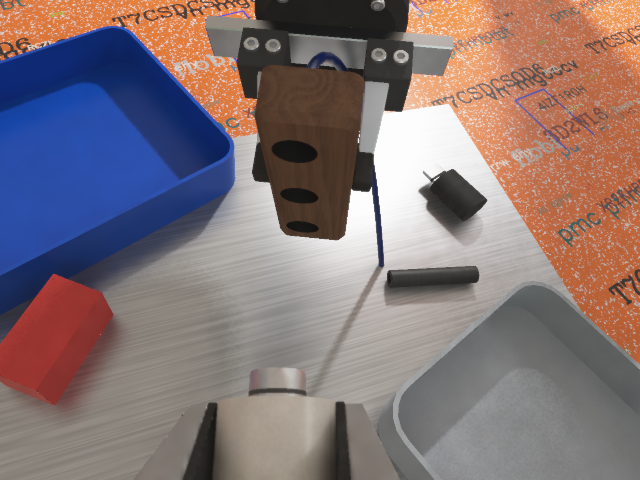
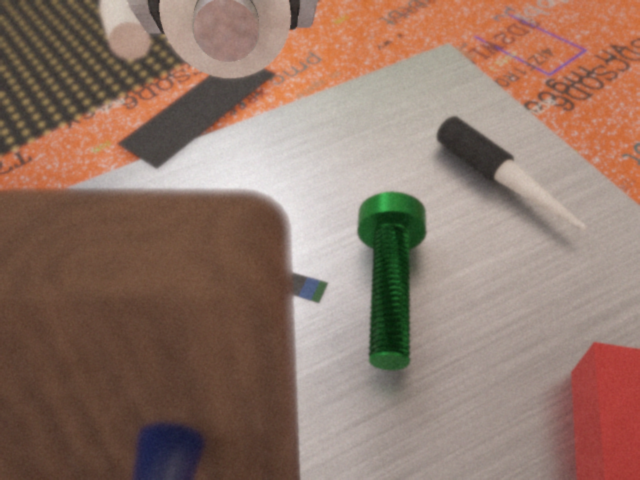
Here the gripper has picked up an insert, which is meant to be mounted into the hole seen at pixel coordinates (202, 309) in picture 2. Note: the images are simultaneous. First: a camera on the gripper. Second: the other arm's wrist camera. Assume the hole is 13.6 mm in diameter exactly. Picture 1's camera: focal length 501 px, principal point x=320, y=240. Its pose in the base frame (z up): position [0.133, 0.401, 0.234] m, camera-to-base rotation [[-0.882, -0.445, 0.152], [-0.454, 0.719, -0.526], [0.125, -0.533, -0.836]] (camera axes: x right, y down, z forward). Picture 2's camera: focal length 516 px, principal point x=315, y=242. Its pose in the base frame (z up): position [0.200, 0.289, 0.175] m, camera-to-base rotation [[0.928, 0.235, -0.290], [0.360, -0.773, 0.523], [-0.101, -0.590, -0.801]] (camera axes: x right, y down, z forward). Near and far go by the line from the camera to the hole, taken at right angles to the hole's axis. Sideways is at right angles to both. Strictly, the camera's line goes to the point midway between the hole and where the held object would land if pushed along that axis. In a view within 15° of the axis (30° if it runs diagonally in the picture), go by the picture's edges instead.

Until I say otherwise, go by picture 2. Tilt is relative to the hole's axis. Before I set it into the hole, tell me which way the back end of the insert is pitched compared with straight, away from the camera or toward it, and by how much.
Toward the camera by 3°

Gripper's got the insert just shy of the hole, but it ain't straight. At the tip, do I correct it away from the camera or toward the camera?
Toward

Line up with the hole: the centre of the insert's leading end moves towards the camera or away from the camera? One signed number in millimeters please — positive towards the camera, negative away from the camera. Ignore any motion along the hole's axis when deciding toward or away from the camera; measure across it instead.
-9

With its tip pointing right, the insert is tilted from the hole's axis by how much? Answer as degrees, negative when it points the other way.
+8

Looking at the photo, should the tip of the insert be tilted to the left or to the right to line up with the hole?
To the left.
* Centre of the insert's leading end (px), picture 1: x=278, y=372
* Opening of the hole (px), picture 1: x=294, y=152
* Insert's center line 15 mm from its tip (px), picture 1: x=276, y=442
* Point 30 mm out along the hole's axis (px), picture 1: x=281, y=249
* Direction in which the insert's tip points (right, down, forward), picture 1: [-0.01, -0.91, 0.41]
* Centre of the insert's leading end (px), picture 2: x=226, y=31
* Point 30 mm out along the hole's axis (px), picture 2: x=234, y=172
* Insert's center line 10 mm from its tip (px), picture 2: x=226, y=11
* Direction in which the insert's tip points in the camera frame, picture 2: [0.11, 0.70, -0.71]
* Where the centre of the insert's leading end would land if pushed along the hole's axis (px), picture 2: x=140, y=227
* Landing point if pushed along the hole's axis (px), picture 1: x=309, y=132

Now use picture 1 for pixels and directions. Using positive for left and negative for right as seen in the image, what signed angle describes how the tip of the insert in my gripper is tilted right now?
6°

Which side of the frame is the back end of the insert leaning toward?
Right
